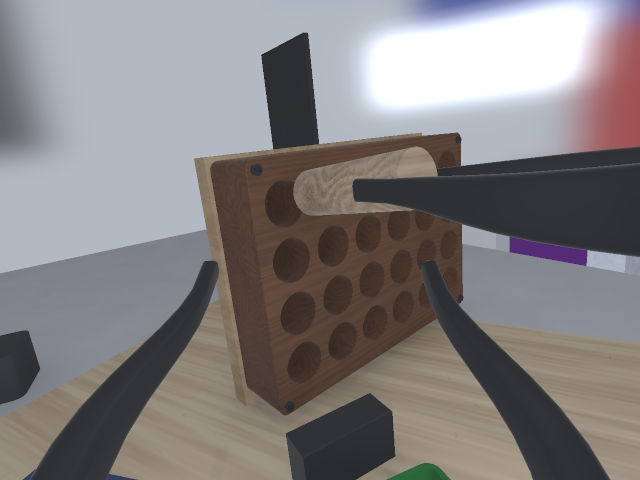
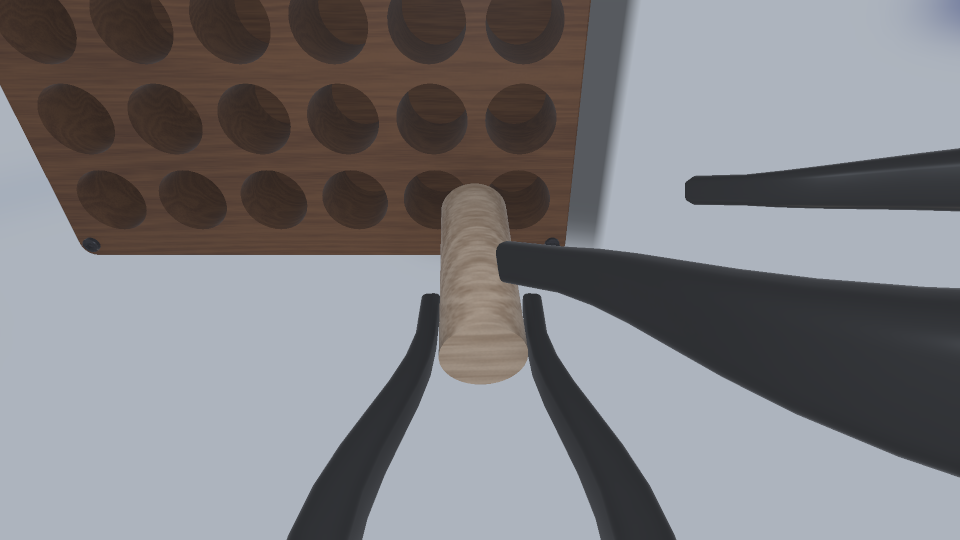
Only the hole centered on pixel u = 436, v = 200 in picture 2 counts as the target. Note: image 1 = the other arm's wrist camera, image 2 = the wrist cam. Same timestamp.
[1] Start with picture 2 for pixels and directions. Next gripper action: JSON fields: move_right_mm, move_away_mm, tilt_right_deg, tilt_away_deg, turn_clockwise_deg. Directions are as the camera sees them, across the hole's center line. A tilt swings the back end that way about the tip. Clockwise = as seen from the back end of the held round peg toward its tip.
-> {"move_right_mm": -14.5, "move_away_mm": -1.4, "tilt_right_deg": -4, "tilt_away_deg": -6, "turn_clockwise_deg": 0}
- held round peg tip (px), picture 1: (312, 192)
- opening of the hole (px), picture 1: (328, 193)
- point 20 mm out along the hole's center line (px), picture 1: (354, 195)
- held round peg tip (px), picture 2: (473, 211)
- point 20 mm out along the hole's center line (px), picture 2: (432, 226)
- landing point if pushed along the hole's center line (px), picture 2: (473, 207)
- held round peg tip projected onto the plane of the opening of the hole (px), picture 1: (308, 192)
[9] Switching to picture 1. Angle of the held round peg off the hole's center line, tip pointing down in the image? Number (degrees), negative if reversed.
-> +6.1
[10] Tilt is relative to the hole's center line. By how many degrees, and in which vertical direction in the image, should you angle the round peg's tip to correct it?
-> 6.1° up
